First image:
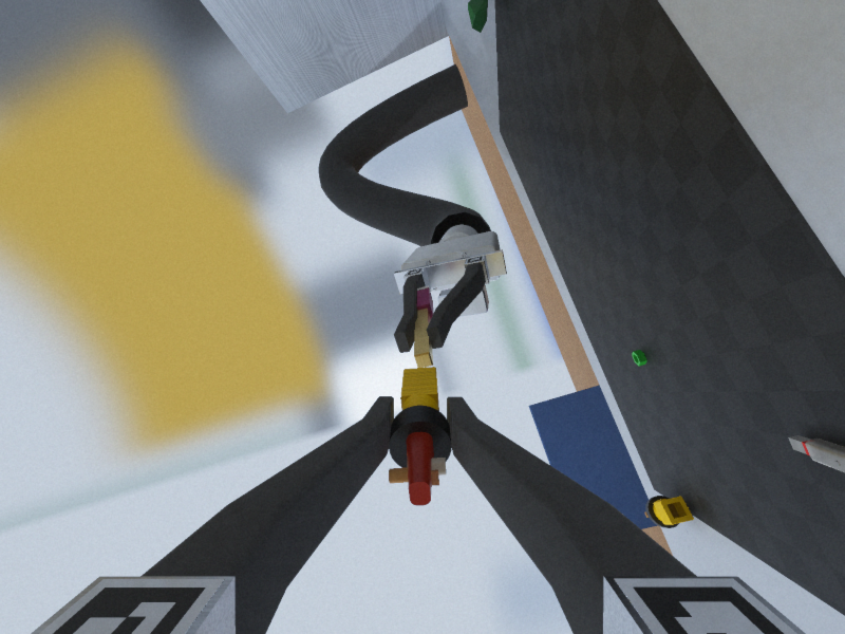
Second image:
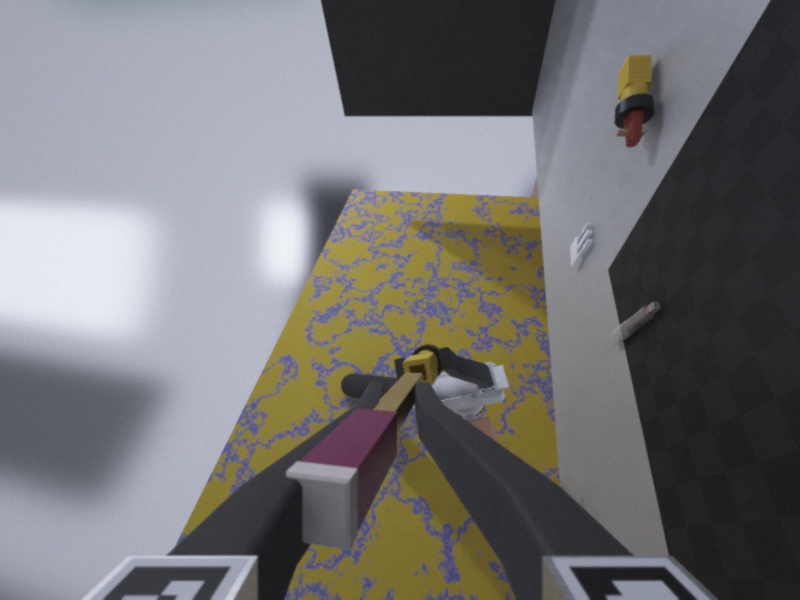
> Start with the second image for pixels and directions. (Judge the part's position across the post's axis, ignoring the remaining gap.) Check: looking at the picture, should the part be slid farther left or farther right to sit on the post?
Farther right
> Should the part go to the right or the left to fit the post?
It should go to the right.
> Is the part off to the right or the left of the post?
It's off to the left.
